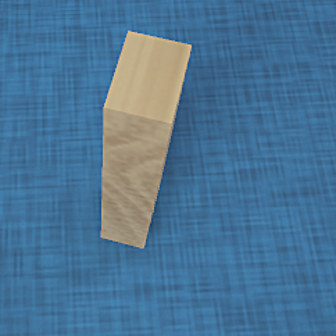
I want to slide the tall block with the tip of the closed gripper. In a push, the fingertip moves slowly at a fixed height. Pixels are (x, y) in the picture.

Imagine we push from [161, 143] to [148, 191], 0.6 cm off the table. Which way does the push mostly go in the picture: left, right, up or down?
down

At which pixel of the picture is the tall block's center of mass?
[137, 160]

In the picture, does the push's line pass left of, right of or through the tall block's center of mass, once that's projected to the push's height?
Right of it

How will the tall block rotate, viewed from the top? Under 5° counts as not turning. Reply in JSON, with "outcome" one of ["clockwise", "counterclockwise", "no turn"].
{"outcome": "clockwise"}
